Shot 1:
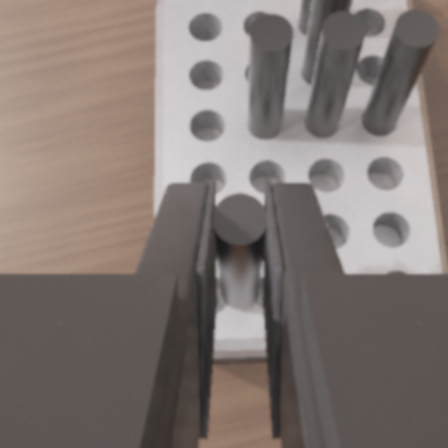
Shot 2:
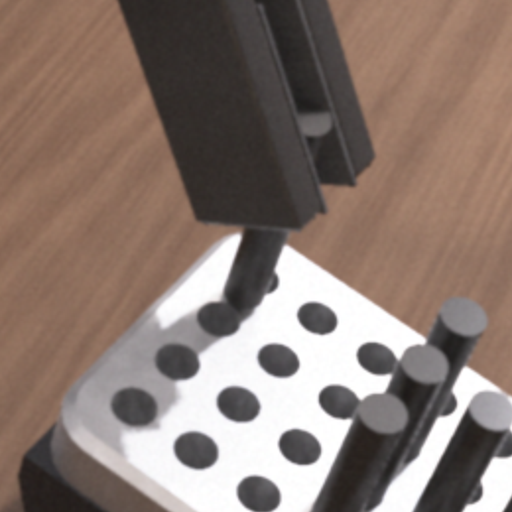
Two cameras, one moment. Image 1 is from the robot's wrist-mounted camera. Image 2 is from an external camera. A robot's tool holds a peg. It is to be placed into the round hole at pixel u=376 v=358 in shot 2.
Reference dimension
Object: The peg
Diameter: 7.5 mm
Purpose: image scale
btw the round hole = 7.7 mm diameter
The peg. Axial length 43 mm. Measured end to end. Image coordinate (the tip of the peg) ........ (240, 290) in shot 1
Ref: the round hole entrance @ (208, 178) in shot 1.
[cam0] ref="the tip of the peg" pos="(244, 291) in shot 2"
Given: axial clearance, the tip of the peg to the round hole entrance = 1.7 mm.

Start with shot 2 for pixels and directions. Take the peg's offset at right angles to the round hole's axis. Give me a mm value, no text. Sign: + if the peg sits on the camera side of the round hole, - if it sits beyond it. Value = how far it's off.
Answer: -1
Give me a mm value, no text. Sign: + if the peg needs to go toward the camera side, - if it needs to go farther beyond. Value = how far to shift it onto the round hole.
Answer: 1
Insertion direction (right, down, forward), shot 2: [-0.26, 0.63, 0.73]
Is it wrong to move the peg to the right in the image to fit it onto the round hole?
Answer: No
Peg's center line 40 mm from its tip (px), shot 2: (303, 132)
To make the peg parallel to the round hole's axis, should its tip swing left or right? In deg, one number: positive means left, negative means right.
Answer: 0
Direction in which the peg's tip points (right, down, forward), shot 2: [-0.26, 0.63, 0.73]
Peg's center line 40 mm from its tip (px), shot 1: (240, 225)
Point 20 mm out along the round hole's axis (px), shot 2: (410, 284)
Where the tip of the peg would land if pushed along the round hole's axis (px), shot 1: (240, 292)
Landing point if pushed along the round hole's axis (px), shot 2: (241, 298)
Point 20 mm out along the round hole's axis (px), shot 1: (203, 137)
